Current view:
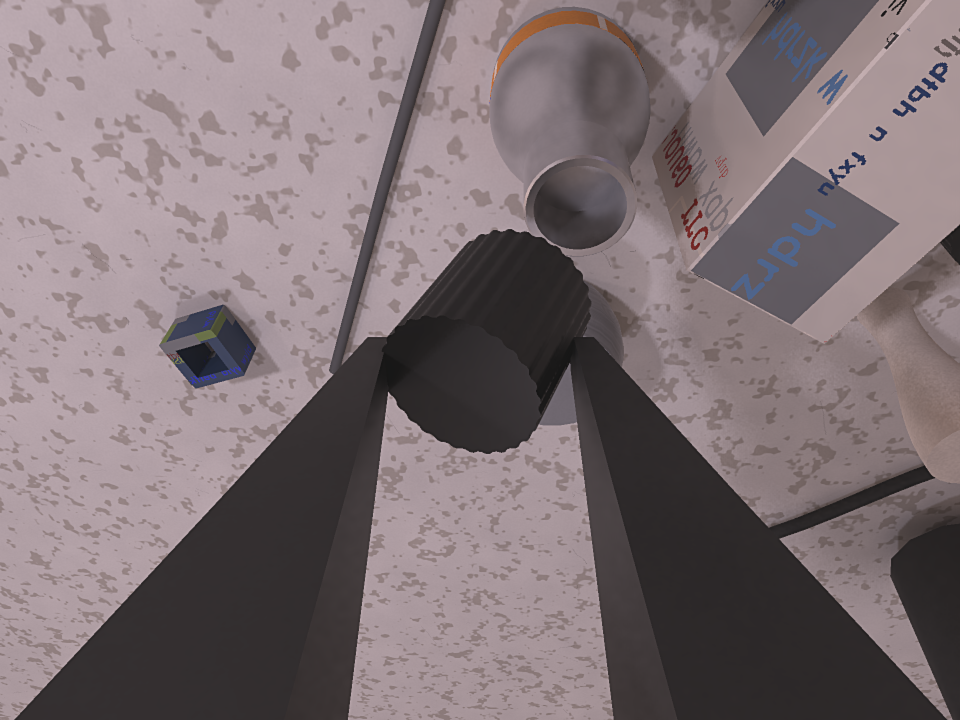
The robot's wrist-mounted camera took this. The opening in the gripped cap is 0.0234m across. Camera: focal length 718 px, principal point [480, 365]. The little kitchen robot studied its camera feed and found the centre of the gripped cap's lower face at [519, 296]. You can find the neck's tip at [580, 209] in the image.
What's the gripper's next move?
Swing the gripped cap's tail end 20° right and 3° away from the camera, pivoting on its leading end. Shift the gripped cap 12.4 mm right and 3.4 mm towards the camera. Then guide it straight on.
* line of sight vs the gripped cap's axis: 39°
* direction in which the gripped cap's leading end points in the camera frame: [0.38, -0.59, 0.71]
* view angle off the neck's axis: 29°
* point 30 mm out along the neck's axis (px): [589, 295]
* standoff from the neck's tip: 24.5 mm
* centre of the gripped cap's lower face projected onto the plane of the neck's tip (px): [520, 228]
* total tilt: 20°
